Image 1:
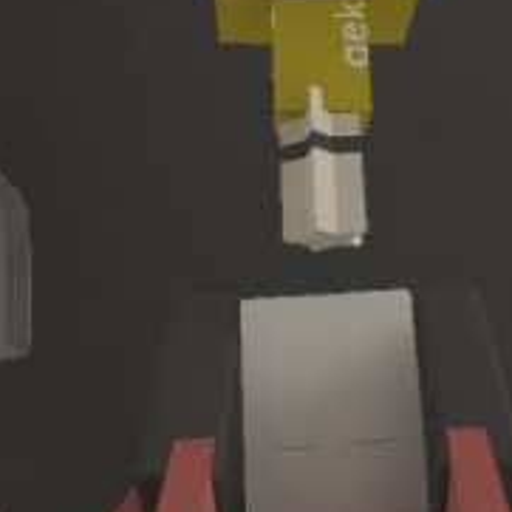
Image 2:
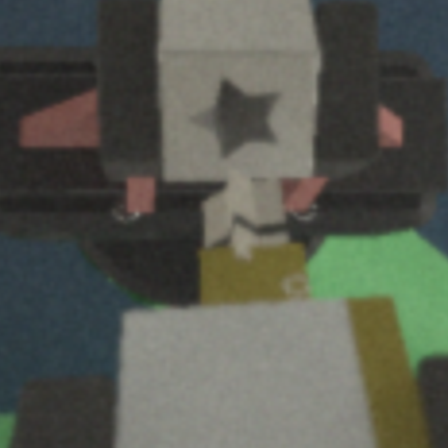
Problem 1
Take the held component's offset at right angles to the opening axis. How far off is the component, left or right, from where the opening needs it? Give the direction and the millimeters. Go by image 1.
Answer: 1.0 mm right
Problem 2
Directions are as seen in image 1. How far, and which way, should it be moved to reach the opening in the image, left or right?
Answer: 1.0 mm left
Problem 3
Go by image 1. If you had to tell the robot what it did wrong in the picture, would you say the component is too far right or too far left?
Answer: I'd say it's too far right.
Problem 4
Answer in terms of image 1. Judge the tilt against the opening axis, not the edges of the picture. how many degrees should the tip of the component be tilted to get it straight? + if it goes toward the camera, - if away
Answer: -2°
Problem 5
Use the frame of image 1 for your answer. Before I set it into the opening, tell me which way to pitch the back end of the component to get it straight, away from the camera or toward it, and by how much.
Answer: Toward the camera by 2°
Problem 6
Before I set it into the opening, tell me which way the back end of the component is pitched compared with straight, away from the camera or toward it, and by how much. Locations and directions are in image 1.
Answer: Away from the camera by 2°
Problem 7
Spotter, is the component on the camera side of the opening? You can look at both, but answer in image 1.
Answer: Yes
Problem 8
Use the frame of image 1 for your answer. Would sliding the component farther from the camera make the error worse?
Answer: No
